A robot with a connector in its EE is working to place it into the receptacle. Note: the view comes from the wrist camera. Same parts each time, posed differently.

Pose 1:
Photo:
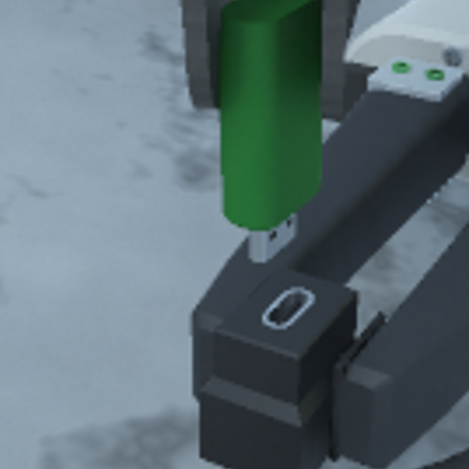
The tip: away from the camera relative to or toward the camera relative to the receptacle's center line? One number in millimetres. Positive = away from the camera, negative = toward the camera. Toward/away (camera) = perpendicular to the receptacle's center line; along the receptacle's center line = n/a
-5
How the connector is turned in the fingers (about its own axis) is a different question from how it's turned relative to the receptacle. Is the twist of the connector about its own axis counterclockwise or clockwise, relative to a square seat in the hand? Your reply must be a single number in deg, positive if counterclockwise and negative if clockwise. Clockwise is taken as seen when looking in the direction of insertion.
-30
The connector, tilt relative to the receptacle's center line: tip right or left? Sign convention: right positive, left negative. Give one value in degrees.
+1
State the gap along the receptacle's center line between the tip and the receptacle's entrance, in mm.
12 mm

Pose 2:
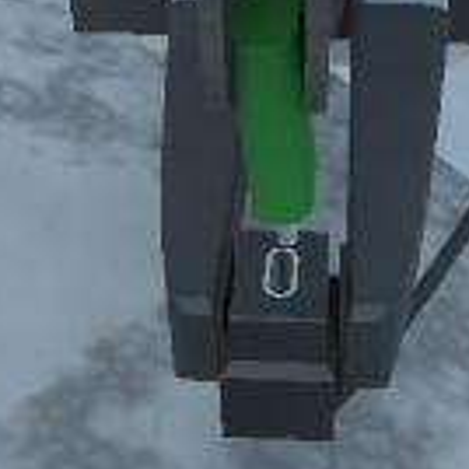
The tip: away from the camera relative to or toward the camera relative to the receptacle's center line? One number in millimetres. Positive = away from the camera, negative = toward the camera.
-1
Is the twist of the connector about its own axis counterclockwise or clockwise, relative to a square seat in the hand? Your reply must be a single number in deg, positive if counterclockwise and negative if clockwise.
0
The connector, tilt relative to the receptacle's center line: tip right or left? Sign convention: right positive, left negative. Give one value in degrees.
+5
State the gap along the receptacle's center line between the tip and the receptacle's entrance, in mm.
9 mm

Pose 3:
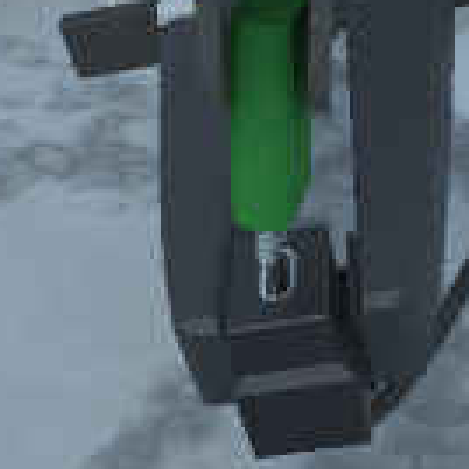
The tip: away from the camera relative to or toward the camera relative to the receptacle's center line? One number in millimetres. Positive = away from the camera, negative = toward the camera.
+1
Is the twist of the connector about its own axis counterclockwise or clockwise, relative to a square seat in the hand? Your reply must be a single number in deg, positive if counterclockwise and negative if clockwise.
-11
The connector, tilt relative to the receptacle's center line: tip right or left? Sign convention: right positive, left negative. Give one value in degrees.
-14
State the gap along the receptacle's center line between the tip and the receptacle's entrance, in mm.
3 mm

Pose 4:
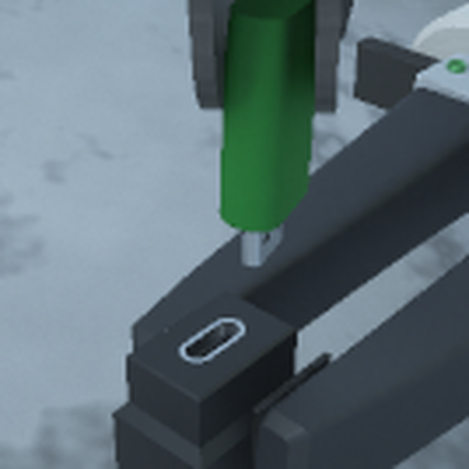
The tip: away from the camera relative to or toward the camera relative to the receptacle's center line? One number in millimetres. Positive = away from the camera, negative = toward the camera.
+4
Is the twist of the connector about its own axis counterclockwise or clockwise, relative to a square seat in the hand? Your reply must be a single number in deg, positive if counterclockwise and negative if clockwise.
-20
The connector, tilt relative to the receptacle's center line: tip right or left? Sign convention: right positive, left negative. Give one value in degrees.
-2
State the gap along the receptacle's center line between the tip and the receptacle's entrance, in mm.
11 mm

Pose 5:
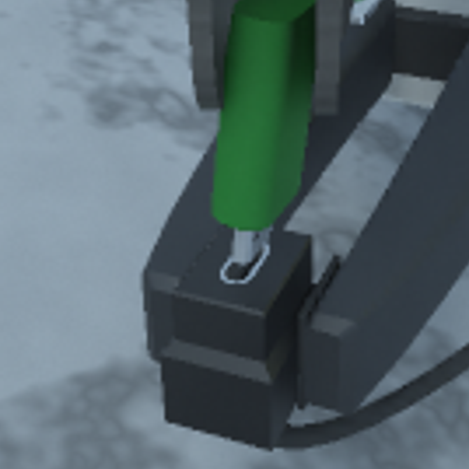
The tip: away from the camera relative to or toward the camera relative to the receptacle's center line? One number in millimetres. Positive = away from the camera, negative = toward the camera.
-3
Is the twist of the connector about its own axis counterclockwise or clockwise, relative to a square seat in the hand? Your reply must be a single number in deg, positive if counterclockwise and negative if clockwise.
-19
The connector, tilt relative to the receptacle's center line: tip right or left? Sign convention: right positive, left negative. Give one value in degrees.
-6
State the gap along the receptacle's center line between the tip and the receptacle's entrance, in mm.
5 mm

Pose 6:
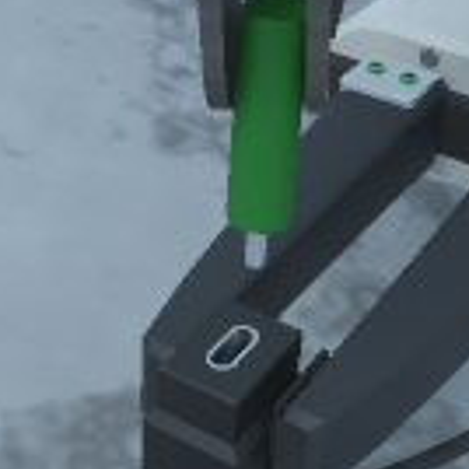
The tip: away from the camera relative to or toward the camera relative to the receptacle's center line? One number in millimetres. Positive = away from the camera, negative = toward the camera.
-5
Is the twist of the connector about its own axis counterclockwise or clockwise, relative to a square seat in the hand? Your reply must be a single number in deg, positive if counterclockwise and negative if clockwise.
0
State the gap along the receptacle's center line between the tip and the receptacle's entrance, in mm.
21 mm

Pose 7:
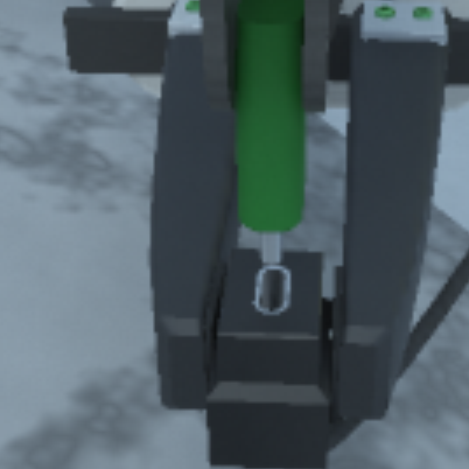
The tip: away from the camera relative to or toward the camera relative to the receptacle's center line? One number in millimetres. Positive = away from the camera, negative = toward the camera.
0
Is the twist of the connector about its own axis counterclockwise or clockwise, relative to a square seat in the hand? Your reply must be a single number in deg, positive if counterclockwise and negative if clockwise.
0
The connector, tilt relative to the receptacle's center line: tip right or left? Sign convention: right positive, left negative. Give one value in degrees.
0
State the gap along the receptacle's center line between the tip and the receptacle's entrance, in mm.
7 mm

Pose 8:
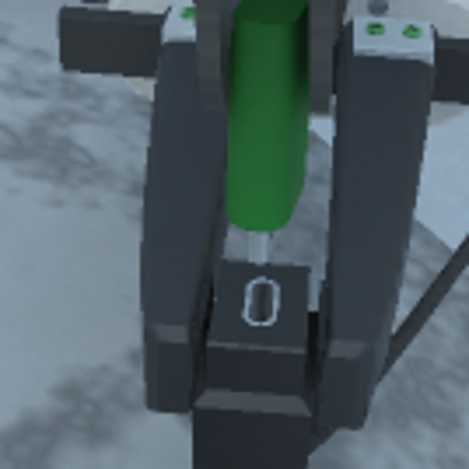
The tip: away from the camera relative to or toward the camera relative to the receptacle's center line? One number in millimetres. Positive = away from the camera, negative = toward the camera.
-3
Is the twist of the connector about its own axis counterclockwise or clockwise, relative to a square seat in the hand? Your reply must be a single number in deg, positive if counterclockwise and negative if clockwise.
-11
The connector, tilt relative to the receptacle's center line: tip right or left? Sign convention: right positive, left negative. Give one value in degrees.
+1
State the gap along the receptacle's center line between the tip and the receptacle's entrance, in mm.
11 mm
